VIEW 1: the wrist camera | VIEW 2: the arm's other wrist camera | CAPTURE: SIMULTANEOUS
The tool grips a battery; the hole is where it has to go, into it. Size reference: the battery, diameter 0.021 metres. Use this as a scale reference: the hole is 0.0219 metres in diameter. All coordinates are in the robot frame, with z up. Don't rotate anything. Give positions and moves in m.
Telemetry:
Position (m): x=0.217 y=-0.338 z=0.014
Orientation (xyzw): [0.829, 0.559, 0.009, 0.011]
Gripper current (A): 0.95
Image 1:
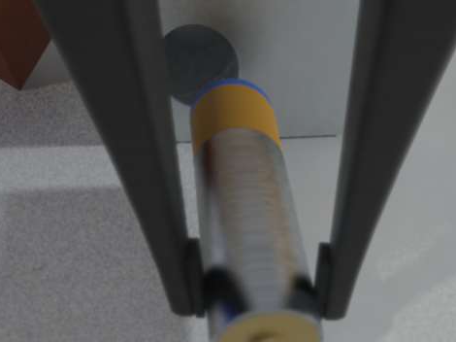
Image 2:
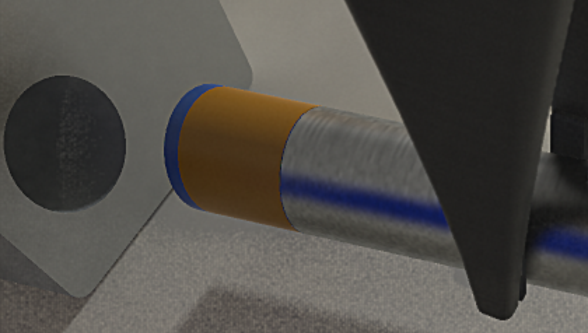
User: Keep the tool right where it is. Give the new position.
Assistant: x=0.217 y=-0.338 z=0.014
